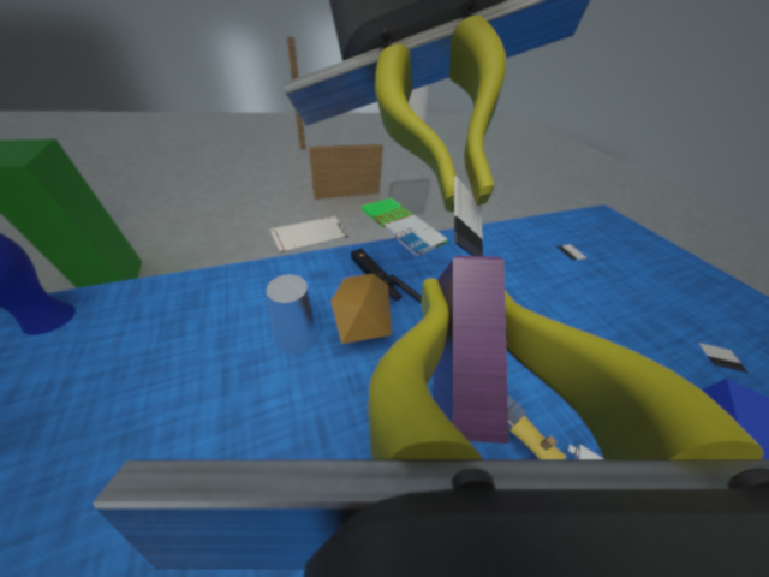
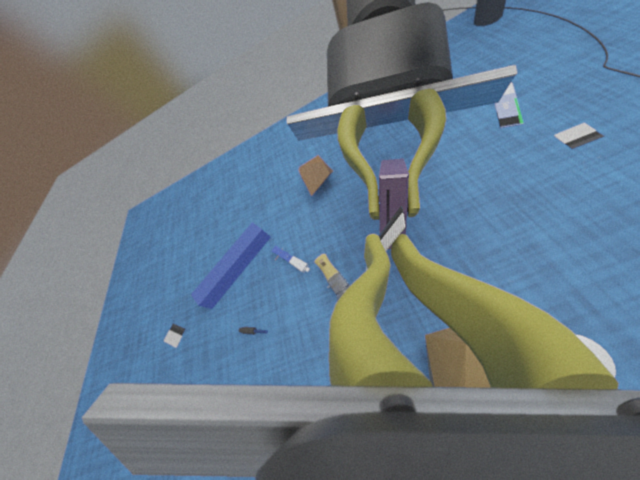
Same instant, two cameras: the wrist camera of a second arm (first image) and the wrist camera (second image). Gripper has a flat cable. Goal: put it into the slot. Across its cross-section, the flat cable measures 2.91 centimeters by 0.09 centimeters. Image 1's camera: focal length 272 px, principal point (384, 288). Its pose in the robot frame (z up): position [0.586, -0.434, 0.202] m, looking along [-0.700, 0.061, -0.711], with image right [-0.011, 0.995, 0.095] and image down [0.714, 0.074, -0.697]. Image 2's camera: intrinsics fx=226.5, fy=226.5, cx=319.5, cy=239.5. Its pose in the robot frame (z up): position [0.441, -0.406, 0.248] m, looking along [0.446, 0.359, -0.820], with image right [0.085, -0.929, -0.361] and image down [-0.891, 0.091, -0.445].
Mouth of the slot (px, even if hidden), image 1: (468, 271)
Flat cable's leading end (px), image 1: (470, 253)
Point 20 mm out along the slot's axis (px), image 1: (467, 220)
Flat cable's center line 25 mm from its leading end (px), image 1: (469, 193)
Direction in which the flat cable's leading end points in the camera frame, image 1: [-0.04, 0.99, -0.15]
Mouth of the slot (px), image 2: (387, 216)
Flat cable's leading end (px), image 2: (384, 228)
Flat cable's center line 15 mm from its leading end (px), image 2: (384, 241)
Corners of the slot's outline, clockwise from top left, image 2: (386, 190), (389, 190), (389, 240), (386, 240)
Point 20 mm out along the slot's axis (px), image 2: (387, 232)
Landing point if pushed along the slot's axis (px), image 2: (384, 222)
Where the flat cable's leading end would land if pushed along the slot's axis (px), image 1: (470, 273)
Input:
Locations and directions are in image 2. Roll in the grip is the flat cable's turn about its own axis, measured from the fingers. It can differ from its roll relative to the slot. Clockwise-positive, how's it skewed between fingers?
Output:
+26°
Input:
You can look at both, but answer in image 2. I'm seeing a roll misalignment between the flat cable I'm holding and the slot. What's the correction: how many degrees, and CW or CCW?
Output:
33° CCW
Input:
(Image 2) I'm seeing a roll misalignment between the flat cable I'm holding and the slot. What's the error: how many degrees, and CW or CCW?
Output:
33° CW
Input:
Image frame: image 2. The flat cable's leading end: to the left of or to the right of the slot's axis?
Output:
Left
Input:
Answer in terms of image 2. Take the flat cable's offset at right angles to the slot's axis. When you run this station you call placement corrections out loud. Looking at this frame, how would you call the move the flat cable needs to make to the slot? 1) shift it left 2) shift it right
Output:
2
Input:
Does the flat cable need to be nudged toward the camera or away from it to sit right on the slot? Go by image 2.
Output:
Toward it
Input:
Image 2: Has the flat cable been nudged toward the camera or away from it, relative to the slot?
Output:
Away from it
